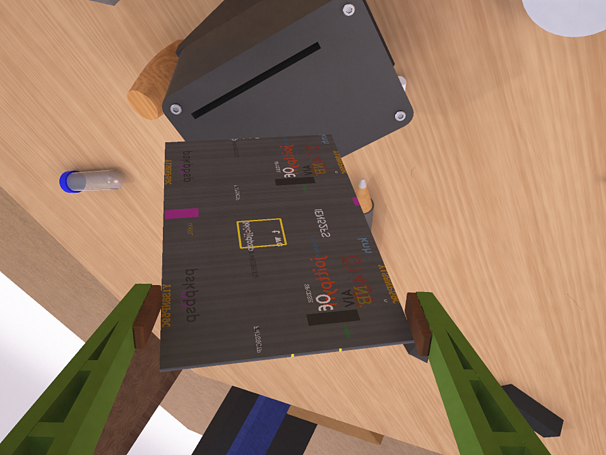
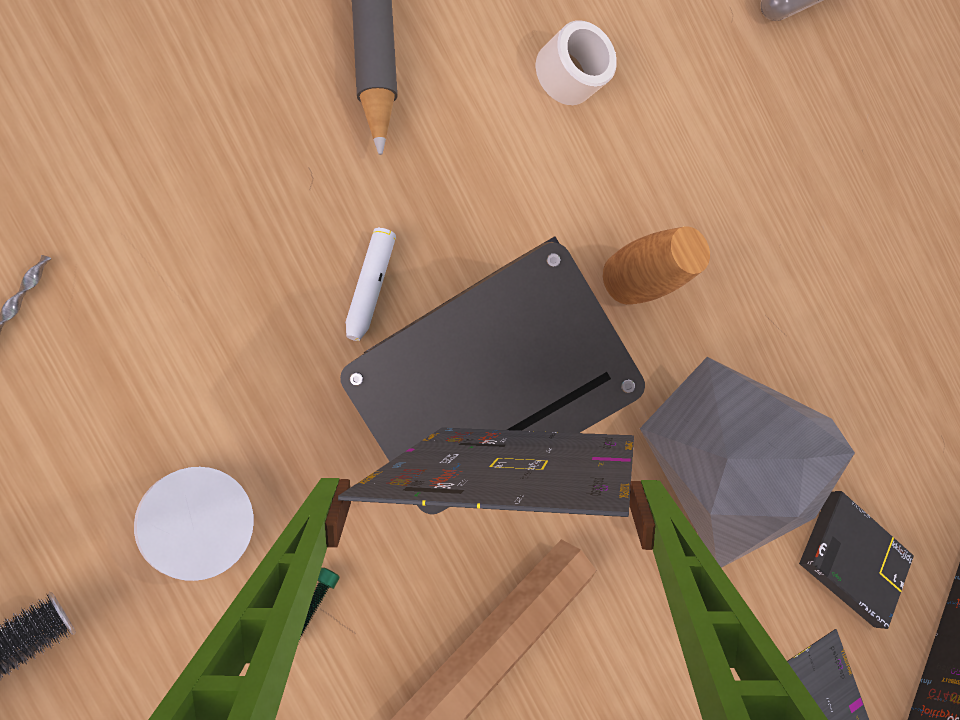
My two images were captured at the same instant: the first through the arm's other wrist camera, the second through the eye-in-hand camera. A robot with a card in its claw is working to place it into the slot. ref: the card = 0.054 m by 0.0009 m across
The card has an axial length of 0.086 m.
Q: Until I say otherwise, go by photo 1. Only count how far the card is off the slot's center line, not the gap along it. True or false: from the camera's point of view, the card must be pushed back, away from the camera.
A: False

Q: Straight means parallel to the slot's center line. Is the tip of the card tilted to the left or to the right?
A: The tip is tilted to the left.

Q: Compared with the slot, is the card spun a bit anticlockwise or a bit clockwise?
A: clockwise

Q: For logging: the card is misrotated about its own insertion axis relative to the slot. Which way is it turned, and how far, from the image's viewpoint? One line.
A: clockwise 31 degrees

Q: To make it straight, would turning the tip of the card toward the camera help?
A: No

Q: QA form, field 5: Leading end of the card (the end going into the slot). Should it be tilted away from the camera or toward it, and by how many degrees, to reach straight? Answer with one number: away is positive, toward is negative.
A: 3°
